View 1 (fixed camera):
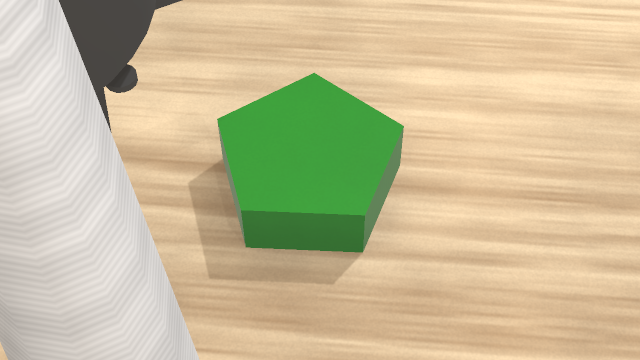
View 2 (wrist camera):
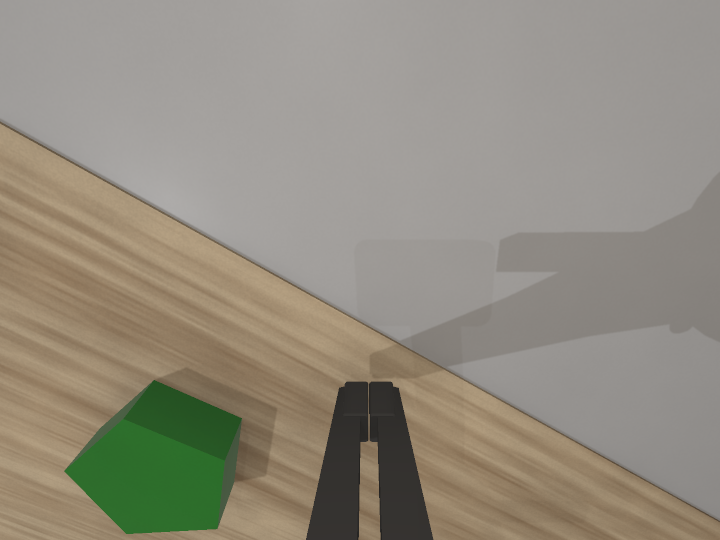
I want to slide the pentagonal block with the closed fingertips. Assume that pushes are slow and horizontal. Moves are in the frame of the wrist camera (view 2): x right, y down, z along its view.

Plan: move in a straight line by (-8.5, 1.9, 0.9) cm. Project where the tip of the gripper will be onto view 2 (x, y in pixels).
(124, 439)

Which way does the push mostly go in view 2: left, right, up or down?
left

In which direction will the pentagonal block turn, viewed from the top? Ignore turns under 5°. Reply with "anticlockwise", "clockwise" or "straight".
anticlockwise

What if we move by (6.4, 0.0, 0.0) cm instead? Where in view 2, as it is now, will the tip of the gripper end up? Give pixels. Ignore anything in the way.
(565, 394)
